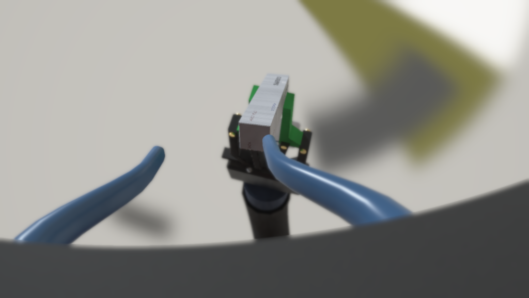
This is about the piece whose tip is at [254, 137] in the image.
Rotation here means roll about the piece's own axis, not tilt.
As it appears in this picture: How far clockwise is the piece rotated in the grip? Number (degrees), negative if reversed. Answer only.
-7
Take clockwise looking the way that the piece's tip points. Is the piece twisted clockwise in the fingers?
Yes
